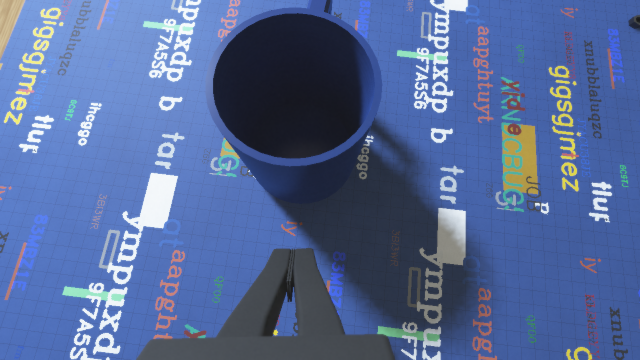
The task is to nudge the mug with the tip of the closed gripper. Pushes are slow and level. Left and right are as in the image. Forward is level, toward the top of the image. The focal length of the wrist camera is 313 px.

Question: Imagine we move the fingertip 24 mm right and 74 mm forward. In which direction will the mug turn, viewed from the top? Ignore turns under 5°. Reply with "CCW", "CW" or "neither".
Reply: CCW

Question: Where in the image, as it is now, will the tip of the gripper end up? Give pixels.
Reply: [337, 126]

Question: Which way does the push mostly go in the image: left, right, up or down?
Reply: up

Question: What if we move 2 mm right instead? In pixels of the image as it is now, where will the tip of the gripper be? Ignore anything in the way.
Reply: [297, 256]

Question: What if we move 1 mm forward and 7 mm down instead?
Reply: [294, 256]
